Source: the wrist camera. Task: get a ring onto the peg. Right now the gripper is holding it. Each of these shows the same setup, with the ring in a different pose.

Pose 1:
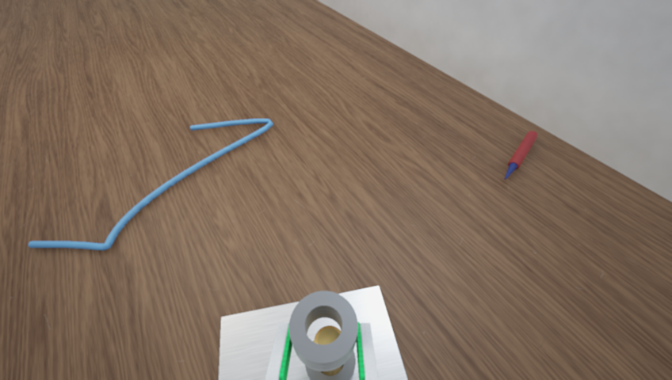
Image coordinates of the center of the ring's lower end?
(324, 335)

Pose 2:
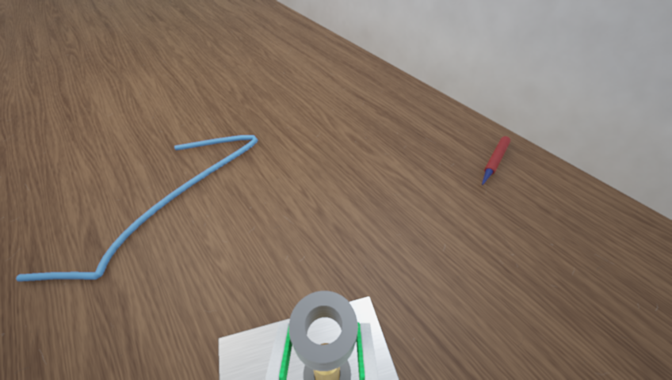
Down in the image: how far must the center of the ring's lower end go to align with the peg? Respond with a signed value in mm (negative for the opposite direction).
+4.2
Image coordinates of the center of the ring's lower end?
(324, 335)

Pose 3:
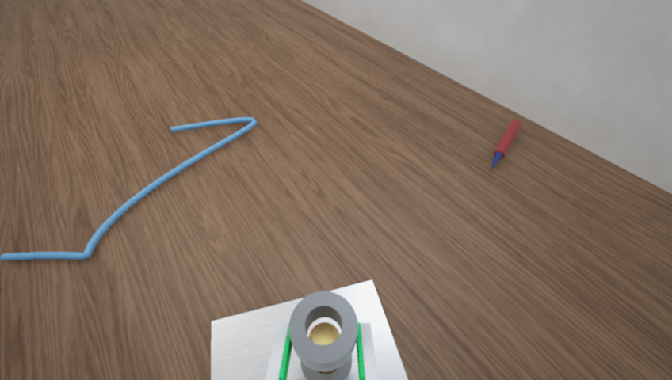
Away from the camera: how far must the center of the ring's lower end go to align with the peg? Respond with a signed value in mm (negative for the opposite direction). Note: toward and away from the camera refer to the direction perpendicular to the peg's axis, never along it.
-0.1
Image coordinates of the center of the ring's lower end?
(324, 335)

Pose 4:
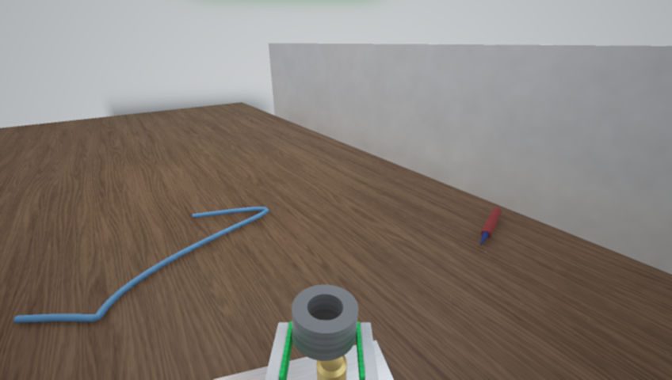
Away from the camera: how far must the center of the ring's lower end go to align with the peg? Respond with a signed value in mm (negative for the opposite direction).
-0.3
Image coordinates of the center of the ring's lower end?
(324, 333)

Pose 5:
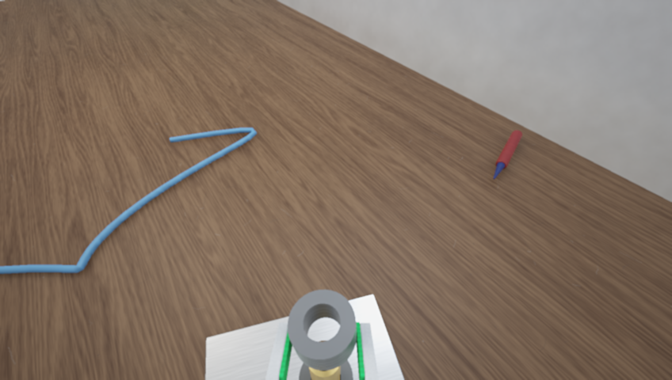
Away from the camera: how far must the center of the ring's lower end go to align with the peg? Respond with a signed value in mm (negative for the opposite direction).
-9.6
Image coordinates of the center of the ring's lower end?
(324, 335)

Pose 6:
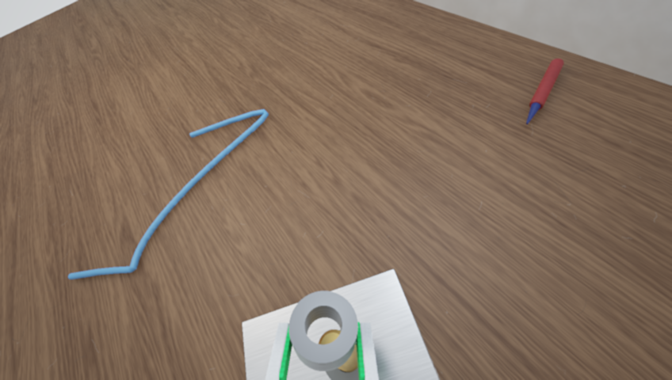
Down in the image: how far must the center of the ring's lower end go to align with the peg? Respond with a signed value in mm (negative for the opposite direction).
+4.4
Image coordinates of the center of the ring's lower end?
(324, 335)

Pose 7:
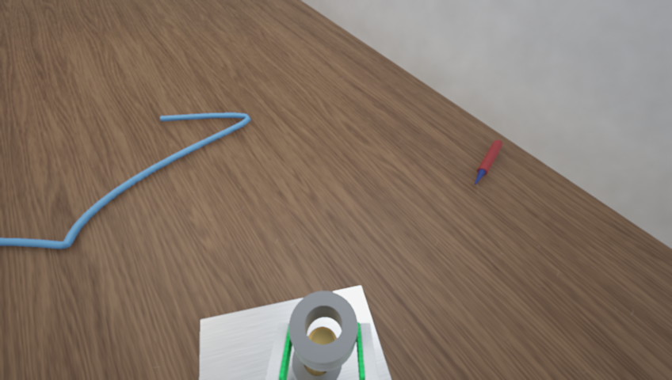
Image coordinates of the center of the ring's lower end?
(324, 335)

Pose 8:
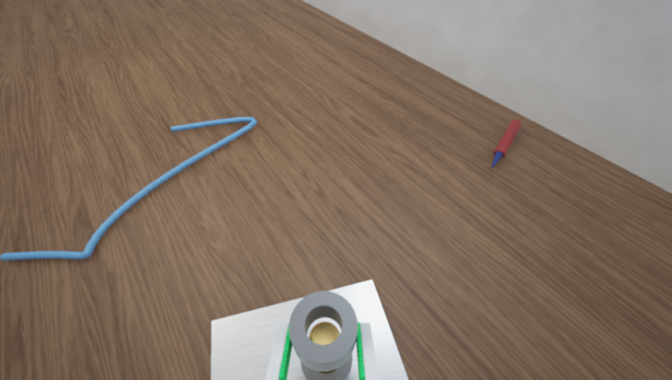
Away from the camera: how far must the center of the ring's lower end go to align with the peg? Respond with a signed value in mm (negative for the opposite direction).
0.0
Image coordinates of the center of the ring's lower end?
(324, 335)
